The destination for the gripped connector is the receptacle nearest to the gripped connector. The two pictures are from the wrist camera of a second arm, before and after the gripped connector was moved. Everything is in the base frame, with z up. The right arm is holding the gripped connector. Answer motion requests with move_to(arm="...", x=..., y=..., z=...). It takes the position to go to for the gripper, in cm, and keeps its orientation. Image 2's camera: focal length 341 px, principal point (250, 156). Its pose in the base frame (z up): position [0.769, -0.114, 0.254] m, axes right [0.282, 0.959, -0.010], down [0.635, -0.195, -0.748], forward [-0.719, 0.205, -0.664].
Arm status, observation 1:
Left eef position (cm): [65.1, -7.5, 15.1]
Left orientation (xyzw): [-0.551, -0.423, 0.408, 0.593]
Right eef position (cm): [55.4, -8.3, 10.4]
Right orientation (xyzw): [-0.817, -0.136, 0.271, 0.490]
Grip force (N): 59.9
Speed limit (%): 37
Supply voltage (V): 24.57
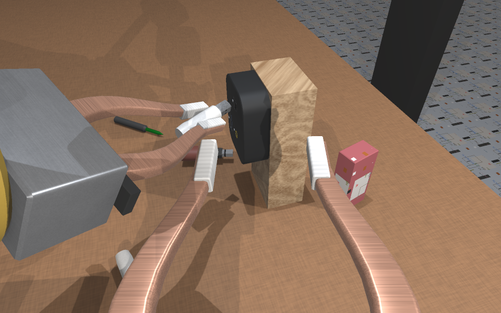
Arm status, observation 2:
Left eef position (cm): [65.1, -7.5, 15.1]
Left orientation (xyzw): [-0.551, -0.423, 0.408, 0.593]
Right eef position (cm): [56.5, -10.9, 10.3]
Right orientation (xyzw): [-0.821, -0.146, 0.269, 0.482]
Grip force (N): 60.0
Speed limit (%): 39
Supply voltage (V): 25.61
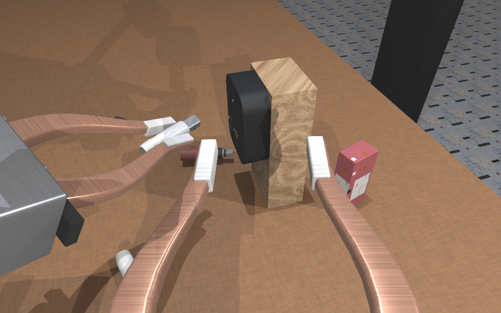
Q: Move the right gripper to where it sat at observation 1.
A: move_to(arm="right", x=55.4, y=-8.3, z=10.4)
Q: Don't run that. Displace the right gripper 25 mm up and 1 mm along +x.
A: move_to(arm="right", x=56.6, y=-10.9, z=12.8)
